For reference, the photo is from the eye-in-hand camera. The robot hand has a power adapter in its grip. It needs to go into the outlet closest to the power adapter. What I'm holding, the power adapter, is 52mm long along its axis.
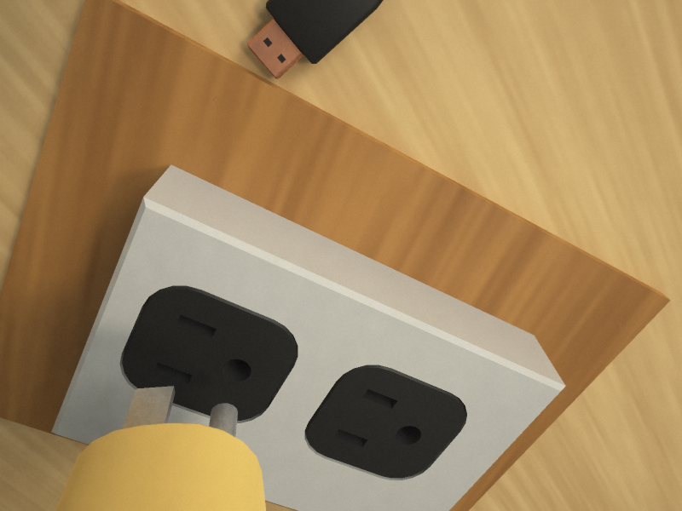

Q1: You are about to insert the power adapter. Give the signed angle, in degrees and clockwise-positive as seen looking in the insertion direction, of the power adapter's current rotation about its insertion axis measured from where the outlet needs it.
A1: -28°
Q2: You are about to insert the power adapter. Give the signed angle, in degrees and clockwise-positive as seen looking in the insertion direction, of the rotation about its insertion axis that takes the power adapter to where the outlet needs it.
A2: +28°
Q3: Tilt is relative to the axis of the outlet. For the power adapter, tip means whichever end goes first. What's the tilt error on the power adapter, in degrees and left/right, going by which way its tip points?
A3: 4° left
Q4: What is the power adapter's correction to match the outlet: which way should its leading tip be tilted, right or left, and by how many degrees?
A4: Right, 4 degrees
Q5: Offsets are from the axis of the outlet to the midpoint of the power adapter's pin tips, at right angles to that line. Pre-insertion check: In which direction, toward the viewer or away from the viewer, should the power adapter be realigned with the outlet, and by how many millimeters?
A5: Toward the viewer, 2.9 mm
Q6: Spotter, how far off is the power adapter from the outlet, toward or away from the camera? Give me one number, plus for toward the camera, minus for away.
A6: -2.9 mm
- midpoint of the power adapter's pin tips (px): (191, 413)
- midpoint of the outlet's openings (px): (209, 360)
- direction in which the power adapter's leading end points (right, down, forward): [-0.11, -0.48, 0.87]
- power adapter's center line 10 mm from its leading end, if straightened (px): (177, 458)
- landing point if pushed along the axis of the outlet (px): (204, 370)
